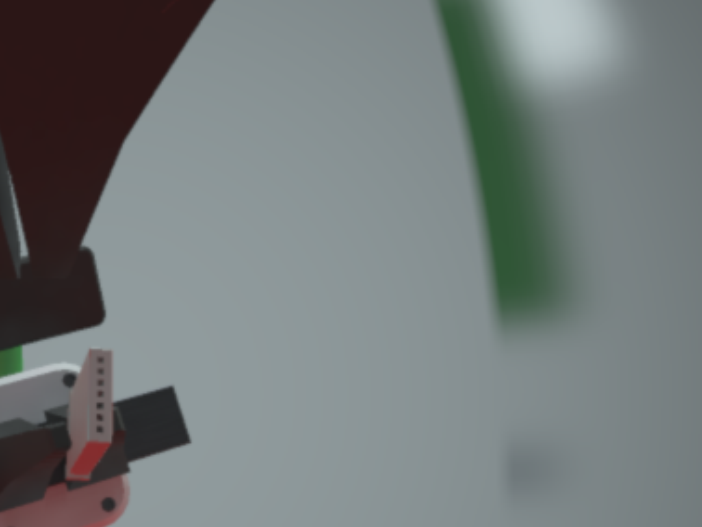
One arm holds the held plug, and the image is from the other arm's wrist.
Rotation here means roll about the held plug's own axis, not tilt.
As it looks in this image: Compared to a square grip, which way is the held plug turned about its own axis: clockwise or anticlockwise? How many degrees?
21 deg clockwise
